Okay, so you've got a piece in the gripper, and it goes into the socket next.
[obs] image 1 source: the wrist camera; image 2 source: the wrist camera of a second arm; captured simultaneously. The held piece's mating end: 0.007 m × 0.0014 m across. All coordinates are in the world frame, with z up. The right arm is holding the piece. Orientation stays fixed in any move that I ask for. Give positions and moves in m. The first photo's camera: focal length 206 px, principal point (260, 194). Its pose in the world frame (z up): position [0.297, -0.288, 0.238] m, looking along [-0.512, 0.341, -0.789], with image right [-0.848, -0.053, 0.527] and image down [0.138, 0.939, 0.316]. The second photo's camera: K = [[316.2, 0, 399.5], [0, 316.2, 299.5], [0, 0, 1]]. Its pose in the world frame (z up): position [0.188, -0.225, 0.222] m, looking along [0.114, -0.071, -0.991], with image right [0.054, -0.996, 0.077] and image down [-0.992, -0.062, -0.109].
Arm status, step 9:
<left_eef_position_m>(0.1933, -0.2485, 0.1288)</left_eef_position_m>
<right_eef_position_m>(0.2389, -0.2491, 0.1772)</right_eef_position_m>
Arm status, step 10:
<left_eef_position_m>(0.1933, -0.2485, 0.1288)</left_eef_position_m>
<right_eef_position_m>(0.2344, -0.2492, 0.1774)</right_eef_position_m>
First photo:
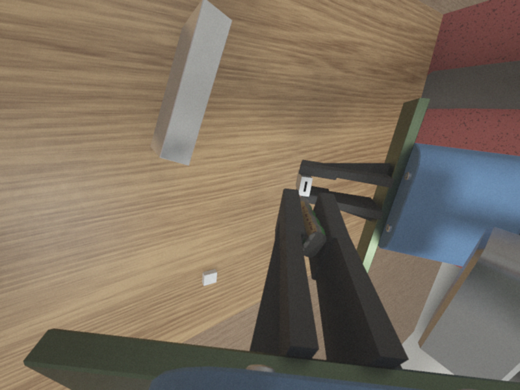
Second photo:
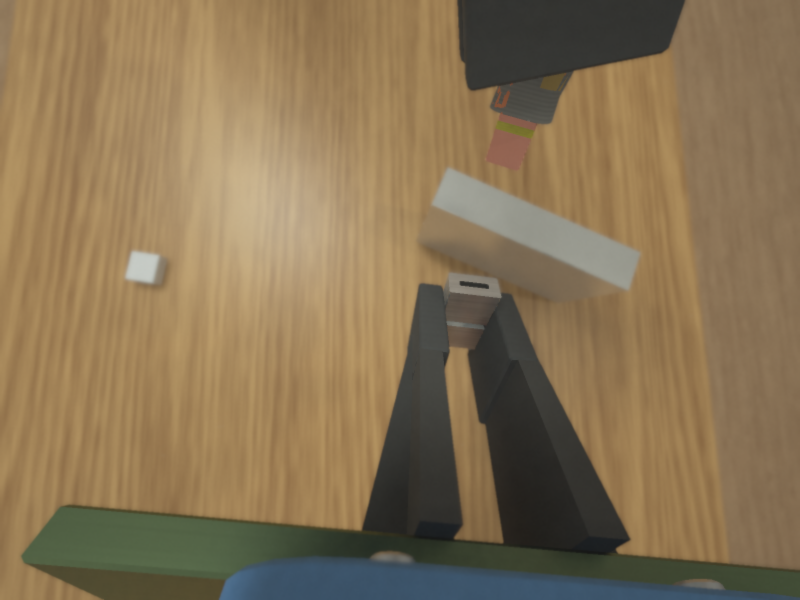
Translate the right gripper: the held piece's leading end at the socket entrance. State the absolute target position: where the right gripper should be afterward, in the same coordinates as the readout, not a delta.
(0.2122, -0.2492, 0.1610)
